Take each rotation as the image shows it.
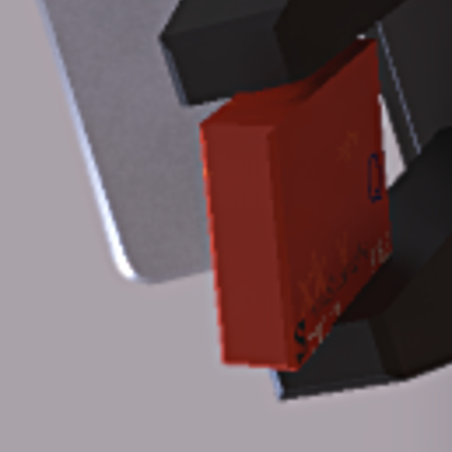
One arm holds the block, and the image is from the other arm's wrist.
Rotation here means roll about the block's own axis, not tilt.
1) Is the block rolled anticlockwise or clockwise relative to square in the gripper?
Clockwise
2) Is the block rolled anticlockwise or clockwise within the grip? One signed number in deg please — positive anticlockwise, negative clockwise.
-14
